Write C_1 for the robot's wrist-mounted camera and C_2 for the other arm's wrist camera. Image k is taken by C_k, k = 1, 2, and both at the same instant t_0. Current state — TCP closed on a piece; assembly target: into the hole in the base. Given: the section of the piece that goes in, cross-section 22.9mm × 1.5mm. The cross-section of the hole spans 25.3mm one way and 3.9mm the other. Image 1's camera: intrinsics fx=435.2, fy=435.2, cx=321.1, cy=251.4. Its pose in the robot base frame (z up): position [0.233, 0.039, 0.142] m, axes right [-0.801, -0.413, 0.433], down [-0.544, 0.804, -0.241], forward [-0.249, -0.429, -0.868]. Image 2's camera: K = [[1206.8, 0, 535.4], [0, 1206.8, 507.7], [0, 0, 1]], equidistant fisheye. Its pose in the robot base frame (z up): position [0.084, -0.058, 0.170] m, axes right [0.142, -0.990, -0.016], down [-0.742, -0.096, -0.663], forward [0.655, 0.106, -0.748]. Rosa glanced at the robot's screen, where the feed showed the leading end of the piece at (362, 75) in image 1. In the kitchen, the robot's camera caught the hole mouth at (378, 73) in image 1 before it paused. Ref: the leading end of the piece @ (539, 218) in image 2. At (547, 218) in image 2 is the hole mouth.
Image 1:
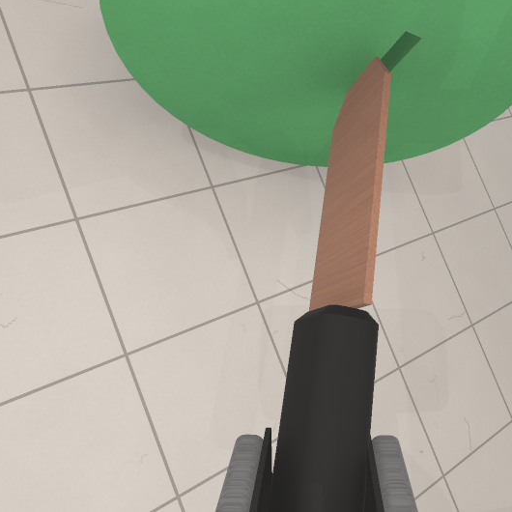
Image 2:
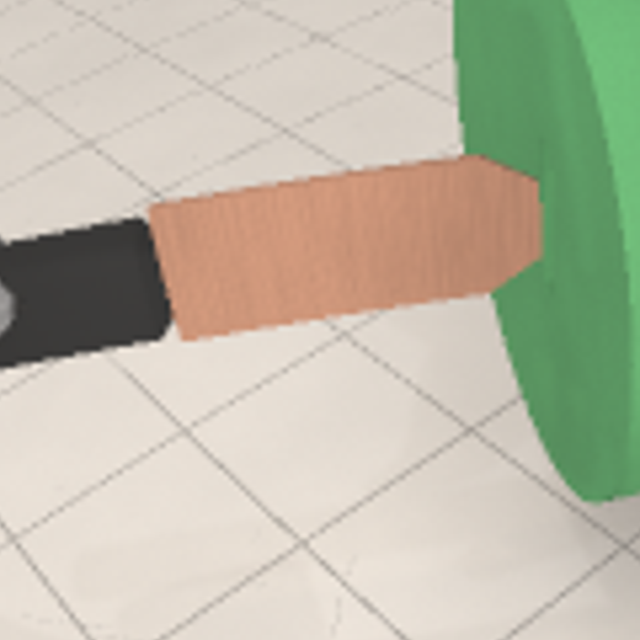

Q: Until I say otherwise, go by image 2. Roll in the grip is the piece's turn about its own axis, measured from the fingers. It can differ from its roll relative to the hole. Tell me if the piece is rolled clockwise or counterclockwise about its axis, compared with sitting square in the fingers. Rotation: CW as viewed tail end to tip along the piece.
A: Clockwise
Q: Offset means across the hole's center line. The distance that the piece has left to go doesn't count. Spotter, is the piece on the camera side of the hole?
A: No
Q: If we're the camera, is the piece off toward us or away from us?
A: away from us
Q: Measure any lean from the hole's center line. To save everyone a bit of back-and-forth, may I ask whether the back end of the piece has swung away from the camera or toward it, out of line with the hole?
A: Away
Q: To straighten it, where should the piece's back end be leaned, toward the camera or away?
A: It should be leaned toward the camera.
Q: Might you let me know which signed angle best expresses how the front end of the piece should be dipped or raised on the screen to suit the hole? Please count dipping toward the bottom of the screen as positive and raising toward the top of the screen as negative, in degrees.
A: -2.9°
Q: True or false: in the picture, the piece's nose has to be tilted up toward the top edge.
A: True
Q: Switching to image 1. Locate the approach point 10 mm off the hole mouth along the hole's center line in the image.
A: (378, 112)
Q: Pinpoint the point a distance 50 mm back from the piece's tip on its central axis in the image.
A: (337, 295)
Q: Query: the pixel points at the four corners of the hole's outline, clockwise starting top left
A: (405, 31), (421, 38), (357, 106), (343, 101)
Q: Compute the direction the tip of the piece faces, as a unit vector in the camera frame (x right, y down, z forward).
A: [0.12, -0.94, 0.32]
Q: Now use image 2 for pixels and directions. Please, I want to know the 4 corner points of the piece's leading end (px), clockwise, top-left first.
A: (538, 179), (539, 182), (541, 256), (540, 253)
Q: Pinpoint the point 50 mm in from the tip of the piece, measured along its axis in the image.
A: (187, 272)
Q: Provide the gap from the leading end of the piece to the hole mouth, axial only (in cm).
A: 0.02 cm
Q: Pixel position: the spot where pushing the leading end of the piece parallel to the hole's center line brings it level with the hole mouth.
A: (541, 218)
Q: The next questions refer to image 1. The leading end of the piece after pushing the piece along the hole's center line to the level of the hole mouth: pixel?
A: (362, 74)
